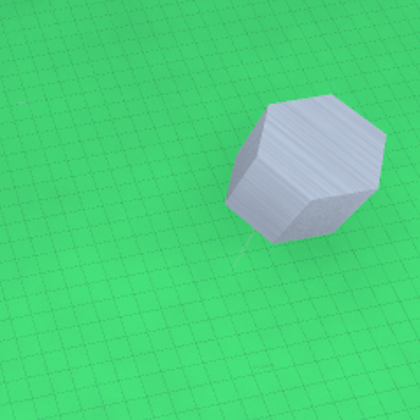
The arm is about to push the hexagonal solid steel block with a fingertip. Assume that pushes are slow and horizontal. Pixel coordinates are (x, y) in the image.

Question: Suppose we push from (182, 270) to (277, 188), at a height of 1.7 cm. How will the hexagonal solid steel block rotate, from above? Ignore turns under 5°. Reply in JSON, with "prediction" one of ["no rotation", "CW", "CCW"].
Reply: {"prediction": "no rotation"}
